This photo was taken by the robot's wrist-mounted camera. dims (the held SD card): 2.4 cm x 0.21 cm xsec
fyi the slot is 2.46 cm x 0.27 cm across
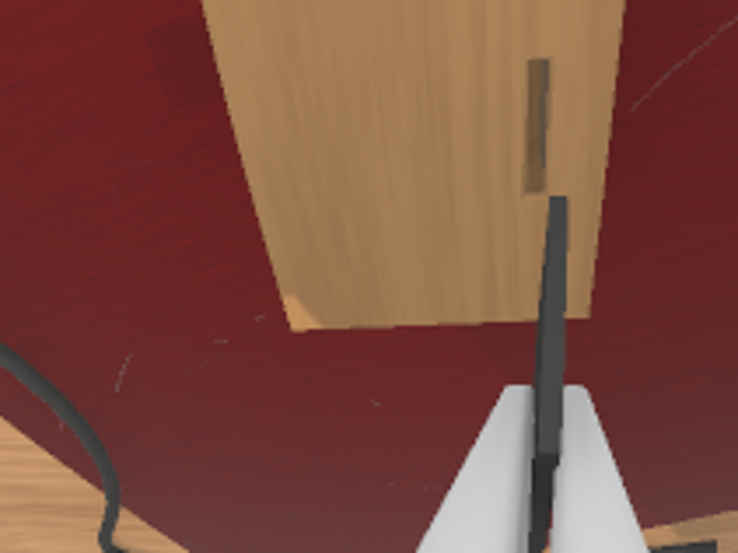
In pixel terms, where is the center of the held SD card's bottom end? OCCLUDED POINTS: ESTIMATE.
[551, 266]
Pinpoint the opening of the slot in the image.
[537, 133]
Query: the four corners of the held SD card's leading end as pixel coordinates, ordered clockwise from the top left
[550, 194], [569, 195], [552, 328], [536, 327]
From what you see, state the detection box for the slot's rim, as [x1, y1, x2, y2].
[525, 62, 550, 197]
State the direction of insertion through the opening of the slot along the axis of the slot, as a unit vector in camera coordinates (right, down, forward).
[-0.08, -0.79, 0.61]
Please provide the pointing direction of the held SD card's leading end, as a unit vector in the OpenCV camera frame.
[0.03, -0.78, 0.62]
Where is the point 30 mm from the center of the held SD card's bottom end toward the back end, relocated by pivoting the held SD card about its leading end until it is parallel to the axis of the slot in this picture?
[576, 494]
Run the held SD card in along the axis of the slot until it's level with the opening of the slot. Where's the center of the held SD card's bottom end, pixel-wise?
[537, 132]
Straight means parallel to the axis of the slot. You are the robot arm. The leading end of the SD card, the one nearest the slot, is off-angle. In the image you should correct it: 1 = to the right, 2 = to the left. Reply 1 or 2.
2
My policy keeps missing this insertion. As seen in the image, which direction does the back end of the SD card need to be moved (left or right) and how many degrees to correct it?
Right, 7 degrees
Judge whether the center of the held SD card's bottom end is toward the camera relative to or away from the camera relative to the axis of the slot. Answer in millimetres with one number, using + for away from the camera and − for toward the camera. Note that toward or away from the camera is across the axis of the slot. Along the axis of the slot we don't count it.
-0.2
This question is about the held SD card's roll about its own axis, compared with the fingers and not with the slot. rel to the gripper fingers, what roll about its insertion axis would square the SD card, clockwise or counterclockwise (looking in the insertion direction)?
counterclockwise
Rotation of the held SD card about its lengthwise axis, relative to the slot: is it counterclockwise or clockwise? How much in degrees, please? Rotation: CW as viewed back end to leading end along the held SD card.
clockwise, 2 degrees
